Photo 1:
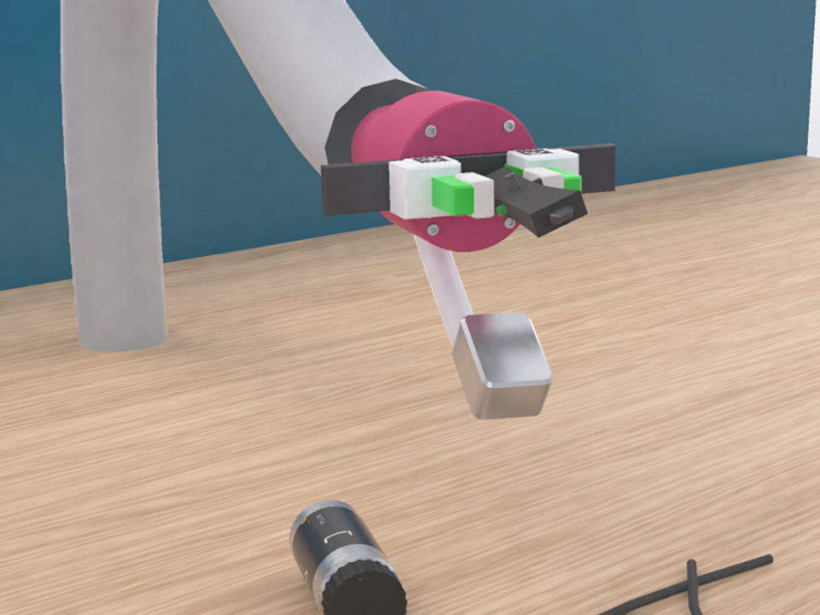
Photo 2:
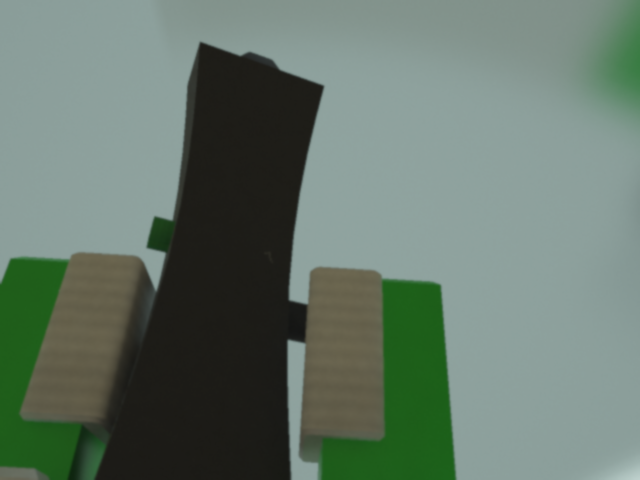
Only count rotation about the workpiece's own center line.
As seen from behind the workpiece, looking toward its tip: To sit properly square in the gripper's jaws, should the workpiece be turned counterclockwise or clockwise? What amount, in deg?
counterclockwise, 20.0°

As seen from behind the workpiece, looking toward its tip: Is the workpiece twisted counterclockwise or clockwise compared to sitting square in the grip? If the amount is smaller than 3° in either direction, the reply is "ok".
clockwise

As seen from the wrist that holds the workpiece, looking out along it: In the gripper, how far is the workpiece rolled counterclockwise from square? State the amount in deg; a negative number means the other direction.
-20.0
